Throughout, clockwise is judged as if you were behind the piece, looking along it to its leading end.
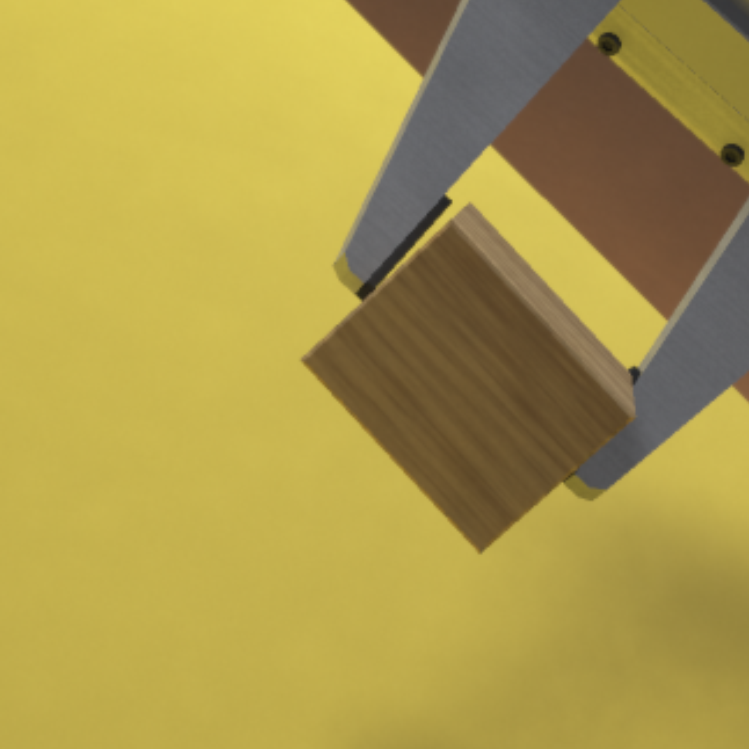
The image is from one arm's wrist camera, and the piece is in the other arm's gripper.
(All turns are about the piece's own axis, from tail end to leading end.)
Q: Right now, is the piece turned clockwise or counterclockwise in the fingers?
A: Counterclockwise
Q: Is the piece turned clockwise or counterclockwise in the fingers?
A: Counterclockwise
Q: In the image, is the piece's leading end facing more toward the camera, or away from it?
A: Toward
